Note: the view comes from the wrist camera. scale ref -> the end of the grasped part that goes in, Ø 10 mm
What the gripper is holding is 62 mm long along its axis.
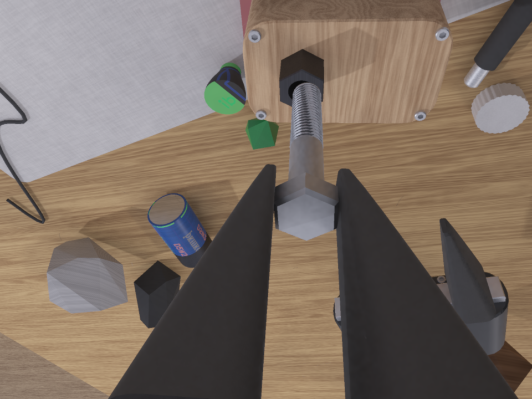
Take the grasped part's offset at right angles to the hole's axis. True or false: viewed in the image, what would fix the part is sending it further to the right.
False
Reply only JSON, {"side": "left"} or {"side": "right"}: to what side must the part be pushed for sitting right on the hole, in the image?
{"side": "left"}
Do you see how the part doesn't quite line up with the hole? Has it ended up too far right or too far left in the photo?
It's ended up too far right.
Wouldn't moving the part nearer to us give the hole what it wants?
No
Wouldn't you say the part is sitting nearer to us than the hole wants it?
Yes
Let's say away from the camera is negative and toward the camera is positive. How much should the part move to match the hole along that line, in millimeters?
-8 mm
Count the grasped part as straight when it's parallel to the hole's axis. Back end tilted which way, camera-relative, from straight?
Toward the camera.
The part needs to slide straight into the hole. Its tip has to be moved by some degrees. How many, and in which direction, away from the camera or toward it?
9 degrees, toward the camera.
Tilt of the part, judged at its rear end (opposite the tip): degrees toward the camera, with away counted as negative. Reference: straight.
9°
